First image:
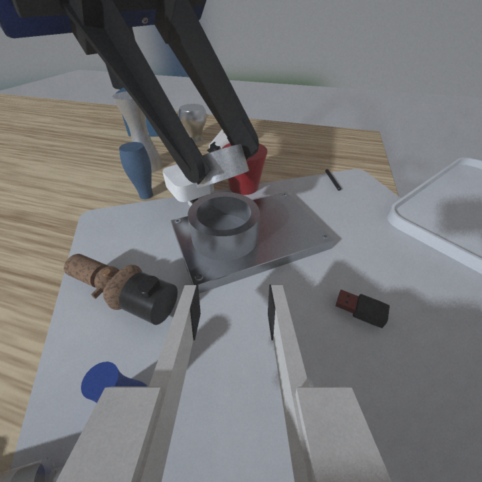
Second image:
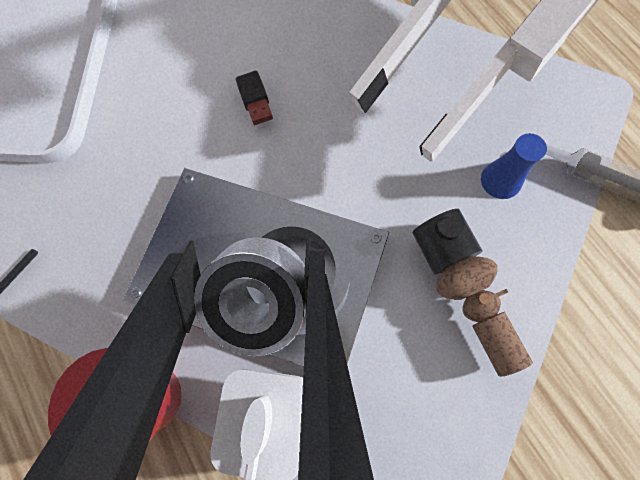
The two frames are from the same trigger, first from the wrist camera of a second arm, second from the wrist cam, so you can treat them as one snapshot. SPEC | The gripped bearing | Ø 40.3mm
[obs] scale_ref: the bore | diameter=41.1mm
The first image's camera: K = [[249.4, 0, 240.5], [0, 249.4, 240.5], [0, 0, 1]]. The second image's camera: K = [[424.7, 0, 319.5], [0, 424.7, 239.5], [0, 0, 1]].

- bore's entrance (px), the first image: (223, 212)
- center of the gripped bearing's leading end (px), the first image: (223, 179)
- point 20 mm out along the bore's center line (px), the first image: (222, 189)
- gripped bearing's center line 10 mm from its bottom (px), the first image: (218, 165)
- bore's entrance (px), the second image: (289, 270)
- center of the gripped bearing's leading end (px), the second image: (260, 286)
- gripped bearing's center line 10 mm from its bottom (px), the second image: (254, 296)
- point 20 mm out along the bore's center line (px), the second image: (283, 260)
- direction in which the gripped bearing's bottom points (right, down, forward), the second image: [0.11, -0.28, 0.95]
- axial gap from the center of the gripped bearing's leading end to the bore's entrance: 20 mm
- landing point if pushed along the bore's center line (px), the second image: (269, 293)
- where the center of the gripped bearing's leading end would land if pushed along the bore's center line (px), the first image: (224, 201)

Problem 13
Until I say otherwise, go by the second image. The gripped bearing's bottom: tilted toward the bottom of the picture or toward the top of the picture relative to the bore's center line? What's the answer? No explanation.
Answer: up

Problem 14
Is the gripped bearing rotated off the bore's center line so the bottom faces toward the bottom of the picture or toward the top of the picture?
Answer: up

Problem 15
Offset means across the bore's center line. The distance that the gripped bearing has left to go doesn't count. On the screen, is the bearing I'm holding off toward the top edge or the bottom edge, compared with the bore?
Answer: bottom

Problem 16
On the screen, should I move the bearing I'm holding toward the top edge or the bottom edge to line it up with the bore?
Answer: top

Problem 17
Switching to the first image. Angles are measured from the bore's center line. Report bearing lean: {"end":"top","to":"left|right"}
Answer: {"end":"top","to":"left"}

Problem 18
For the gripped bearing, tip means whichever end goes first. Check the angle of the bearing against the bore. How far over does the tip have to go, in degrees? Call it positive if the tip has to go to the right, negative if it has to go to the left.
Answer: -15.7°
